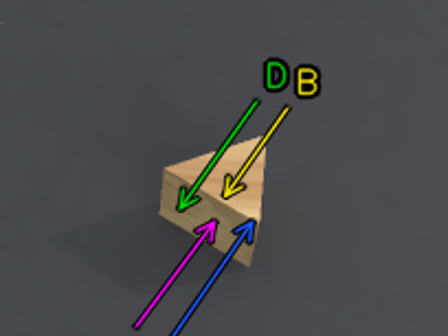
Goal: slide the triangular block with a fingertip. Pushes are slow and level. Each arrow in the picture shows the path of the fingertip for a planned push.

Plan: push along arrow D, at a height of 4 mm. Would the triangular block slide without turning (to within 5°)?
No
